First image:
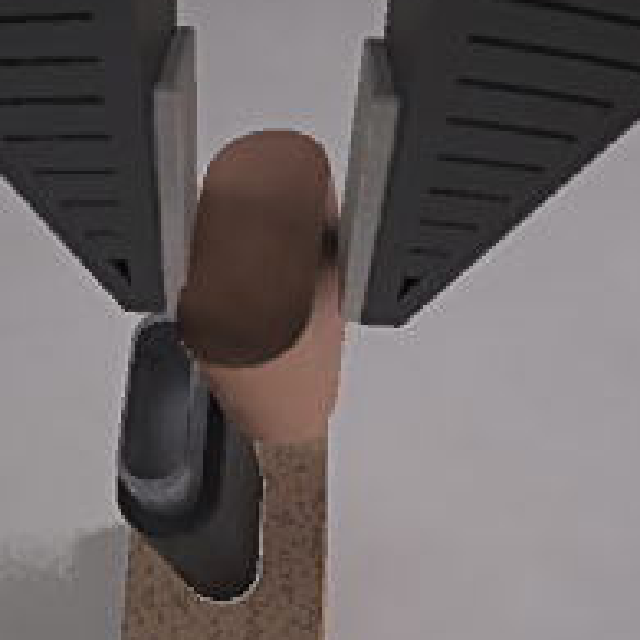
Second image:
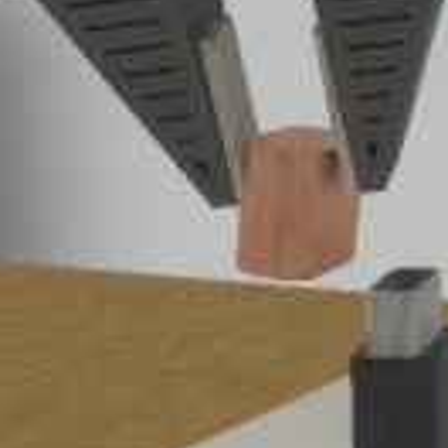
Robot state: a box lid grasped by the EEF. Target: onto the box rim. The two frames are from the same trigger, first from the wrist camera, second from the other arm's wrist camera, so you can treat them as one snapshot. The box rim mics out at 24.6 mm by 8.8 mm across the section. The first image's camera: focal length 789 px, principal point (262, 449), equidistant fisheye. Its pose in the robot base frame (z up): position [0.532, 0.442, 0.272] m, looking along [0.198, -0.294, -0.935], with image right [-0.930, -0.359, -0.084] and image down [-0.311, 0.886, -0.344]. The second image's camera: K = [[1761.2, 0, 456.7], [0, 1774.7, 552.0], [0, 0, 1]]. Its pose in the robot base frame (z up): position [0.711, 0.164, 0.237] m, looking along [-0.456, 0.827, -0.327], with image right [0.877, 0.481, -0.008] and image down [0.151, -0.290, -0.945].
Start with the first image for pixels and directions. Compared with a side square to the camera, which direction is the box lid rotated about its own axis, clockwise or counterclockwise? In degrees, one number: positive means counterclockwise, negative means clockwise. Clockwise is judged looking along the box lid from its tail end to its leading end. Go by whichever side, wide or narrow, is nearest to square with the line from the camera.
-25

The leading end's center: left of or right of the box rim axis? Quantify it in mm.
Right, 17.7 mm

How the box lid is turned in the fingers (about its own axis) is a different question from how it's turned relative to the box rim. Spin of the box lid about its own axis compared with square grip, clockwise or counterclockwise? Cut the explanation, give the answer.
Clockwise

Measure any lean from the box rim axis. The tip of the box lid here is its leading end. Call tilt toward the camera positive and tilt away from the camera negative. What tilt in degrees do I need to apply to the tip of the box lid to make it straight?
-2°

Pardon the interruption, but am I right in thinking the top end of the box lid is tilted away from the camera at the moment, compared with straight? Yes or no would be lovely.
Yes

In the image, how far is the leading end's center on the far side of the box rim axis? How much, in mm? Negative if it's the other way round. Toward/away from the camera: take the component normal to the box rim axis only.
+1.8

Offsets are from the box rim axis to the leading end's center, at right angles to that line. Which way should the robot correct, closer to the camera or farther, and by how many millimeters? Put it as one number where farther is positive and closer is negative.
-1.8 mm

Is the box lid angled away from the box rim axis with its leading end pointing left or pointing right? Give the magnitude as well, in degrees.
Right, 7°

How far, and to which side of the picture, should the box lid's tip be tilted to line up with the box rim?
7° to the left

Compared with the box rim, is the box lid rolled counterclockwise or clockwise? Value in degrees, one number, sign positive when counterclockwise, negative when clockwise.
-5

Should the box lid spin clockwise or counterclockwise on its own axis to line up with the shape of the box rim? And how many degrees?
Counterclockwise, 5°
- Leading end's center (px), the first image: (289, 331)
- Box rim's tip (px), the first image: (158, 396)
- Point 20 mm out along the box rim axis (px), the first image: (118, 316)
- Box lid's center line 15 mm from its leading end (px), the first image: (264, 263)
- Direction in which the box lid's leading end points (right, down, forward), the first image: [0.20, 0.34, 0.92]
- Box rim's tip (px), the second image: (404, 279)
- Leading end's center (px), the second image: (296, 263)
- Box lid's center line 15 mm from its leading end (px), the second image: (304, 169)
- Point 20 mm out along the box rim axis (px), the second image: (402, 154)
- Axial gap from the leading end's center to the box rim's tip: 3.5 mm
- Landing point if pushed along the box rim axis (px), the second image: (297, 285)
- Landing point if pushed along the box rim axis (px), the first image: (291, 344)

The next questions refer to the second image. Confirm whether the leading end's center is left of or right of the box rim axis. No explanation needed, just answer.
Left

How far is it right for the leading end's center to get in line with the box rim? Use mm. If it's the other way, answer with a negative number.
+17.5

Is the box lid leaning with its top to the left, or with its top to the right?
Top to the right

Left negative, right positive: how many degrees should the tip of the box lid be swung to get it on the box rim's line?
7°
